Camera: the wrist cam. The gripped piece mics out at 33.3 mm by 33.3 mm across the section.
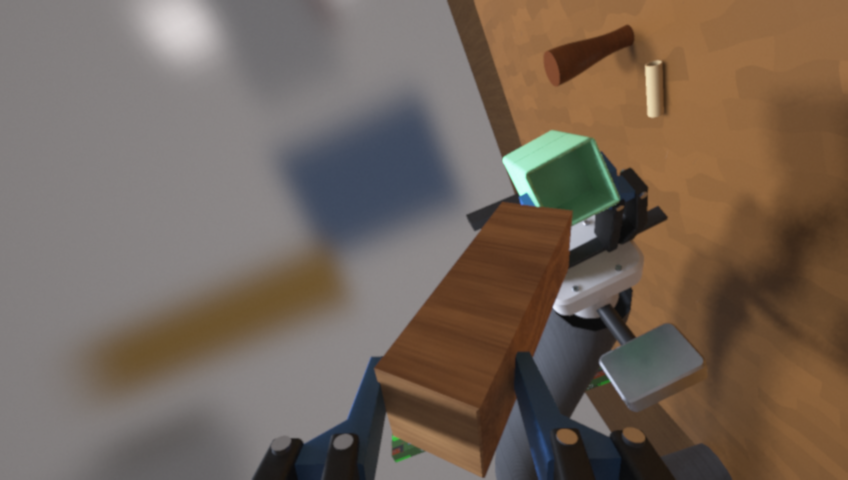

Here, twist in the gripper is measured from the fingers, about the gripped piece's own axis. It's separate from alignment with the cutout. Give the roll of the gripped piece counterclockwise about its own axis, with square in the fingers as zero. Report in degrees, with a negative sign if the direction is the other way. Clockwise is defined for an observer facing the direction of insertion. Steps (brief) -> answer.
Across its tip, its midline runs from [504, 230] to [569, 240]
Square in the fingers, that would run from [504, 228] to [568, 242]
So it's rolled about 4° counterclockwise
Answer: 4
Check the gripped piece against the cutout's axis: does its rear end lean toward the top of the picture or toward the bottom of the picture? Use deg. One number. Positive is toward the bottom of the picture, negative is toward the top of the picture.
15
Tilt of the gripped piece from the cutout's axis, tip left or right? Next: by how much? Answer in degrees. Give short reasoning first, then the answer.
Tip at [535, 235]
50 mm back along its center line: [500, 297]
If it were straight, that would be at [568, 276]
The difference has a component of 60.0 px left
At about 2.56 px/mm, that's 60.0 / 2.56 = 23.4 mm
Its rear end leans asin(23.4 / 50) = 28° that way, so its tip points right
Answer: right, 28°
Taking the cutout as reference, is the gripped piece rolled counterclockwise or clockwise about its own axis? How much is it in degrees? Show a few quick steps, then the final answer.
Across its tip, its midline runs from [504, 230] to [569, 240]
Matched to the cutout, that would run from [507, 242] to [566, 227]
So it's rolled about 26° clockwise
Answer: clockwise, 26°
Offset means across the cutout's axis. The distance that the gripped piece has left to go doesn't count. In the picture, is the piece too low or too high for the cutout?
It's too low in the picture.
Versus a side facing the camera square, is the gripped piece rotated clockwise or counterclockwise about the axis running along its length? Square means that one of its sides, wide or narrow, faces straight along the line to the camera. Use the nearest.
counterclockwise
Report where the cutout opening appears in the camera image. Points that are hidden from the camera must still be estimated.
[572, 187]
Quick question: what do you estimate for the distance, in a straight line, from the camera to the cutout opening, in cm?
22.8 cm
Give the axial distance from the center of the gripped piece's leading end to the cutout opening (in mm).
21.8 mm
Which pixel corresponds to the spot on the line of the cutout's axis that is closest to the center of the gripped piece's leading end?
[588, 196]
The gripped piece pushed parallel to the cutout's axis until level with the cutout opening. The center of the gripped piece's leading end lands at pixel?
[525, 223]
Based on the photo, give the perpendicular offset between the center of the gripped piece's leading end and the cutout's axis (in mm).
30.5 mm
